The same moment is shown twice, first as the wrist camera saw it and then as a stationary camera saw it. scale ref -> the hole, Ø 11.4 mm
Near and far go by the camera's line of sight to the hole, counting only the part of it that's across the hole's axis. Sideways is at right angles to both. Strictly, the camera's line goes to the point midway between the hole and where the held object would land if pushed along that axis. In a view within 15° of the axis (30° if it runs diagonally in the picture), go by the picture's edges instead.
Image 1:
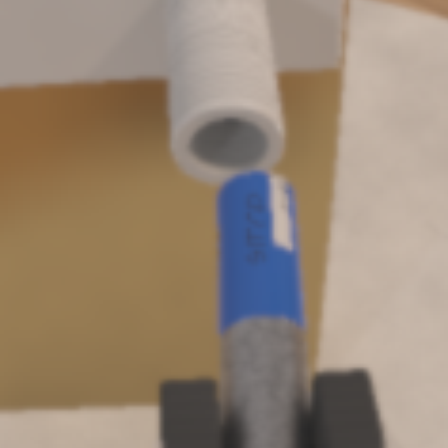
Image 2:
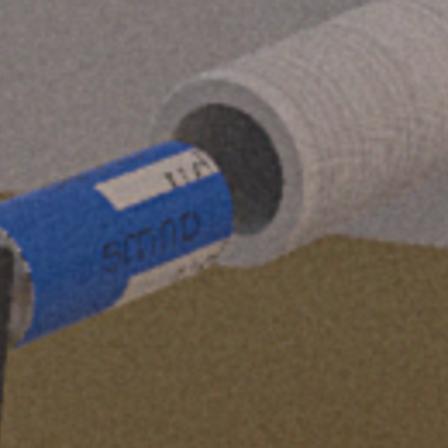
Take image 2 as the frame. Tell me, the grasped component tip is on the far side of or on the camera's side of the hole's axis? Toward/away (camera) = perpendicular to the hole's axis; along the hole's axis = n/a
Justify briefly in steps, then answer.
Image 2: tip at (183, 205), hole at (225, 171)
Image 1: tip at (255, 196), hole at (228, 147)
Let g be the gap along the axis, d the offset away from image 2's camera, and s the offset downward in image 2
s ≈ 1.1 mm
In image 2 it looks 4.0 mm out along the axis: 0.63 g + 0.78 d = 4.0
In image 1 it looks 3.0 mm across the axis (right is positive): -0.93 d + 0.38 s = 3.0
Solving: g = 9.8 mm, d = -2.8 mm
=> camera's side
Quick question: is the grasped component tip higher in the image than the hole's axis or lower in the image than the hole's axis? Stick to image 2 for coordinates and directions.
lower
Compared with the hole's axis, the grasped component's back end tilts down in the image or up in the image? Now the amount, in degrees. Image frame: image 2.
2° up
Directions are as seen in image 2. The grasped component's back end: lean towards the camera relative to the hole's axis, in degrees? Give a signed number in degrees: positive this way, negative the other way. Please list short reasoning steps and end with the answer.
If it were straight, the grasped component would be seen about 39° from end-on
It's seen about 41° from end-on
Its back end leans 41 - 39 = 2° away from the camera, so its tip points towards the camera
=> -2
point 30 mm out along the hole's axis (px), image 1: (244, 319)
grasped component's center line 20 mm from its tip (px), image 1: (261, 314)
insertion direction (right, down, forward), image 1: [-0.03, -0.72, 0.69]
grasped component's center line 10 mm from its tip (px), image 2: (101, 238)
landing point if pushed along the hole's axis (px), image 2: (255, 172)
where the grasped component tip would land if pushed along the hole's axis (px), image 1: (249, 144)
